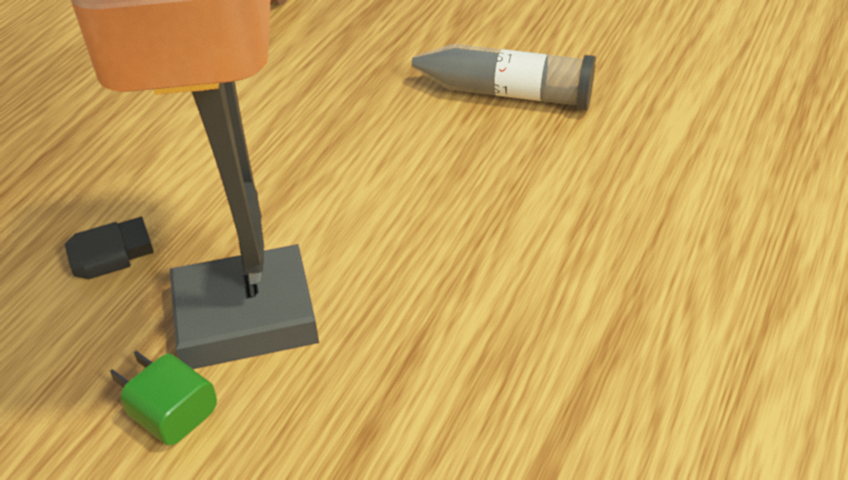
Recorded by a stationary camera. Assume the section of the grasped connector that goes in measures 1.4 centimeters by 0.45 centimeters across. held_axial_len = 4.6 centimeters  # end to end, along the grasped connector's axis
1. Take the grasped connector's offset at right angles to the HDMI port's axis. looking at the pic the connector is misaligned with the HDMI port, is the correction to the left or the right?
to the left
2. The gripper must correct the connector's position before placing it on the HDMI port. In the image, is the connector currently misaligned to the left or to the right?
To the right
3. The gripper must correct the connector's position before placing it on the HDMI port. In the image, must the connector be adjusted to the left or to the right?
To the left
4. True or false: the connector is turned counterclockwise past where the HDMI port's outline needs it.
False
